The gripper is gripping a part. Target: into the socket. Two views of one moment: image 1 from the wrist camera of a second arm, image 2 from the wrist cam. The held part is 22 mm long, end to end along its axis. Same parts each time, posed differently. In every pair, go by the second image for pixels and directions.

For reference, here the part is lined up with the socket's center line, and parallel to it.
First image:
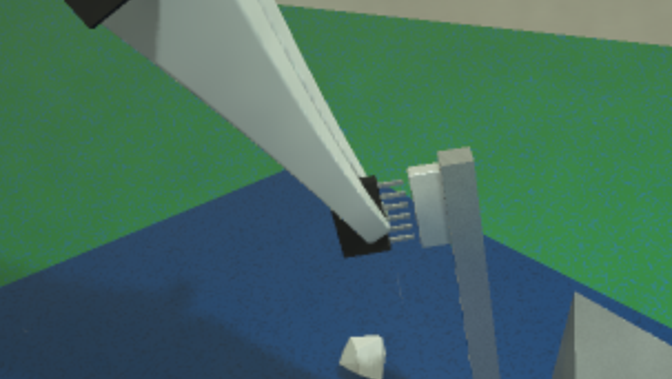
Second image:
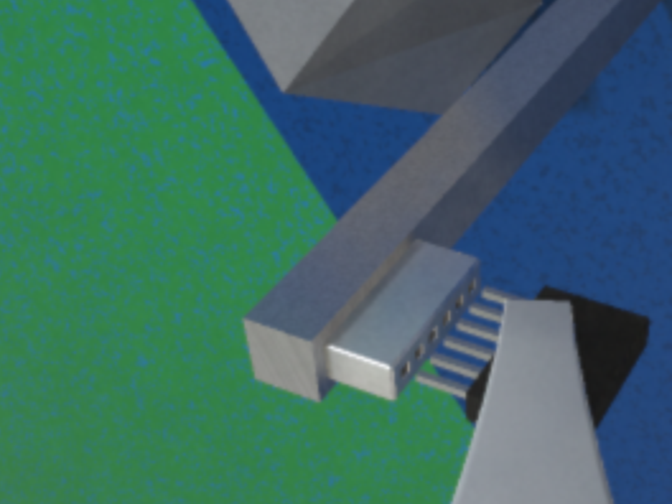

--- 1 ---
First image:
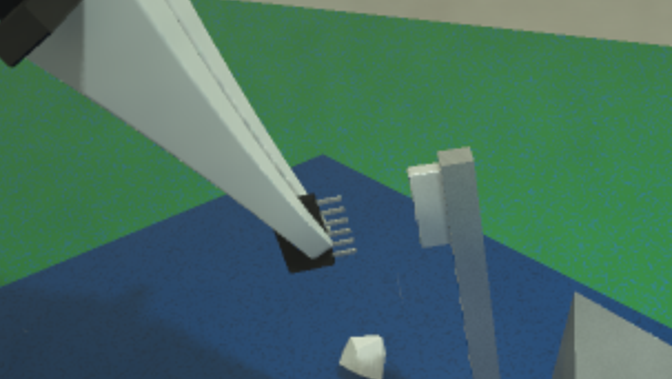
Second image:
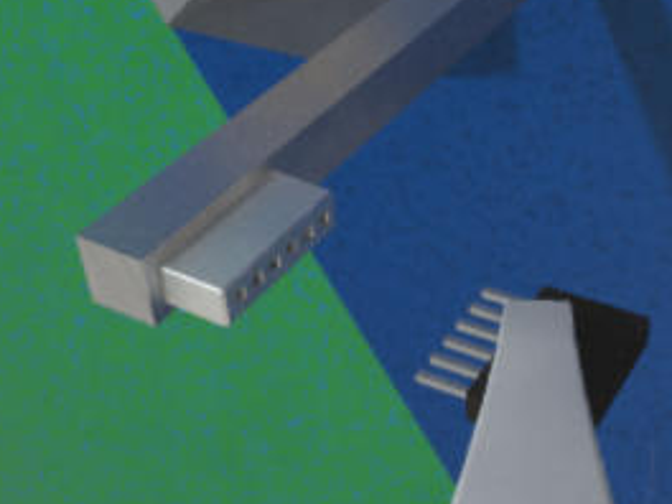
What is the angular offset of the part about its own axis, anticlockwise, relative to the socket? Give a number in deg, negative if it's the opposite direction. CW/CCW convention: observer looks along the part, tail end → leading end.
1
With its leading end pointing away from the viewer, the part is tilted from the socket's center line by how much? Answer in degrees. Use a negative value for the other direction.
0
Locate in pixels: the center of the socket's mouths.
(283,257)

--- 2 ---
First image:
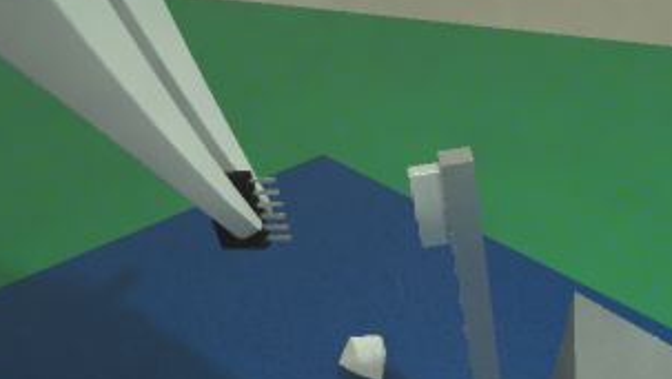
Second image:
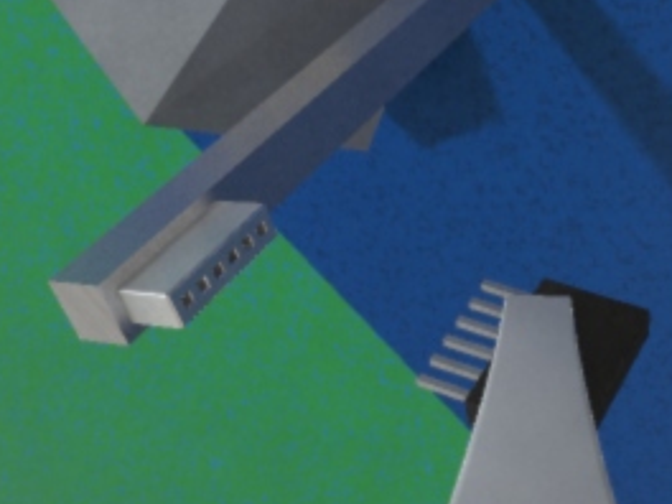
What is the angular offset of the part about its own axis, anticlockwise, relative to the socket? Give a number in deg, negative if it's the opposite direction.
6
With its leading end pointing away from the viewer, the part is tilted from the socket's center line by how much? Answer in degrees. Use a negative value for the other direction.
-9
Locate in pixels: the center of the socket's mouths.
(226,264)

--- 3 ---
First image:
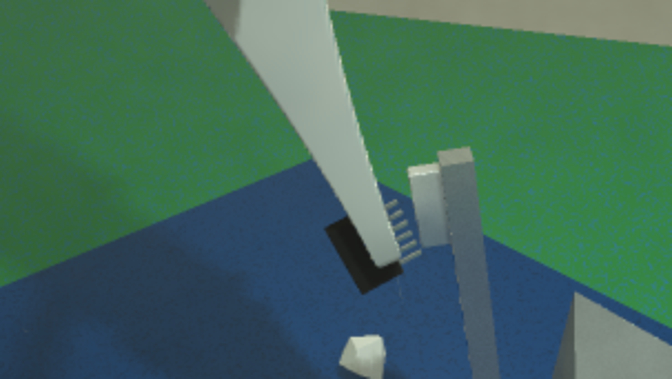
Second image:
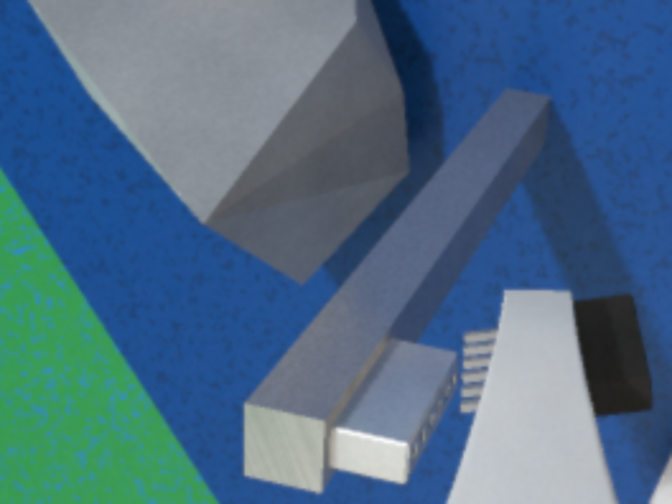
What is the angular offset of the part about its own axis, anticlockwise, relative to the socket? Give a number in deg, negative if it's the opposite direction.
0
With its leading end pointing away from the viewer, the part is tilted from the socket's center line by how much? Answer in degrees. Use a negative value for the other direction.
-4
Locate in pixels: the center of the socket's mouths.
(435,415)

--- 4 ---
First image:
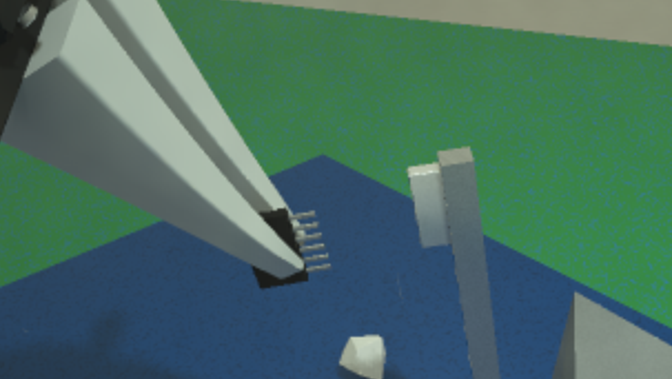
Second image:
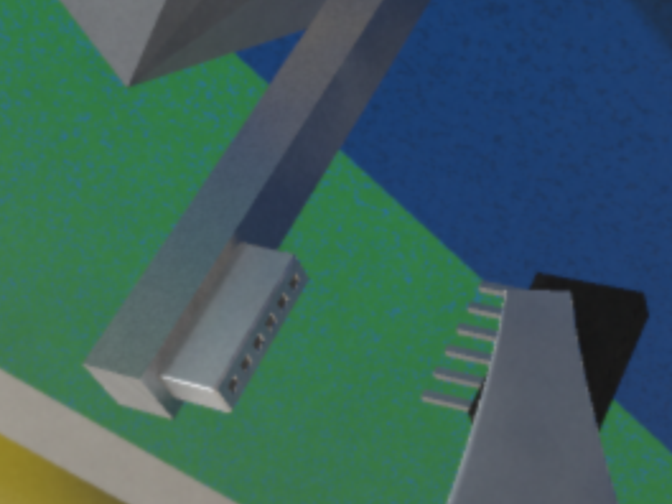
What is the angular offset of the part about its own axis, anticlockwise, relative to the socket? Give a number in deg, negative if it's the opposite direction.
-1
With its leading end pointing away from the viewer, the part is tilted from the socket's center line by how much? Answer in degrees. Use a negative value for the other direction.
1
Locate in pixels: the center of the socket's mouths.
(265,332)

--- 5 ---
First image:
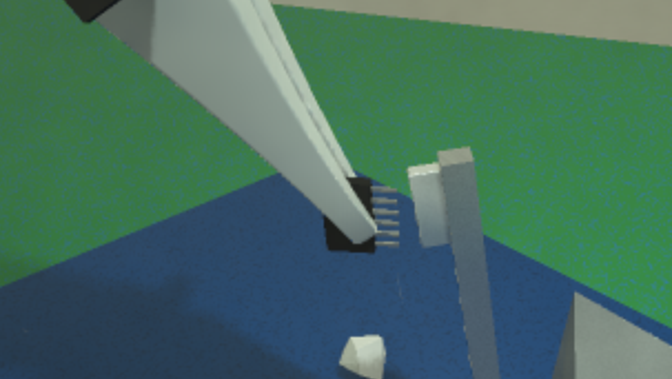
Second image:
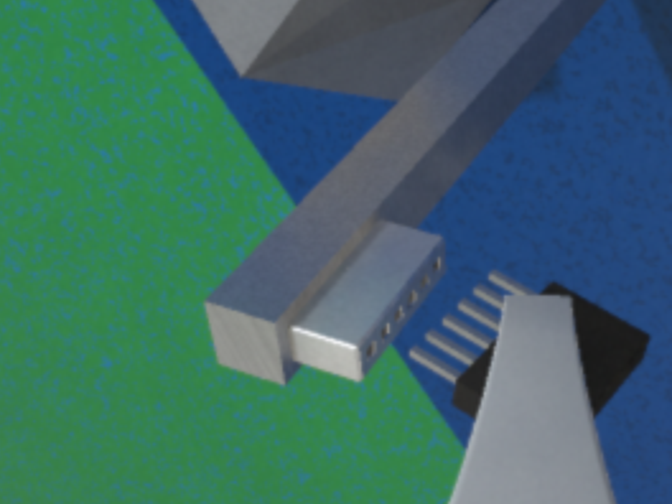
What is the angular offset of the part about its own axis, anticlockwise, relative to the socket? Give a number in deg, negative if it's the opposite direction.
0
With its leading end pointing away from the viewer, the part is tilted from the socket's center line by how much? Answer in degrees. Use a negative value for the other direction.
-1
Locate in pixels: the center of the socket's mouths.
(405,307)
